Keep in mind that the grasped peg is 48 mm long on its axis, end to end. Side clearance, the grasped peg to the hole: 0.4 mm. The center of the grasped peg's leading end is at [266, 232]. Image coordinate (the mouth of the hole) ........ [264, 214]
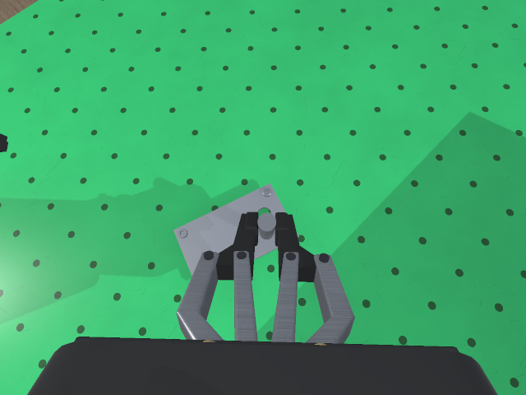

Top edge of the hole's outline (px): [264, 207]
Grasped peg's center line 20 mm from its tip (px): [266, 228]
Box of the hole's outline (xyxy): [257, 207, 271, 221]
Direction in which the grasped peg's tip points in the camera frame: [0.01, 0.24, 0.97]
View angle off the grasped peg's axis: 7°
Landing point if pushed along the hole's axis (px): [266, 234]

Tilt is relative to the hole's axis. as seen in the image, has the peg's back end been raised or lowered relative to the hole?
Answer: it's been lowered.

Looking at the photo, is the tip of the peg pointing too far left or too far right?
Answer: It's pointing too far left.

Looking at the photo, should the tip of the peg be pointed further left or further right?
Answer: It should be pointed further right.

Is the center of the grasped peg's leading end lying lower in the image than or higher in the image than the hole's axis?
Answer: Lower

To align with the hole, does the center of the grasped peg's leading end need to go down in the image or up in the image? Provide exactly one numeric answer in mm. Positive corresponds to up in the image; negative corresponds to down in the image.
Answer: 14.4
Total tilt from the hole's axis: 3°
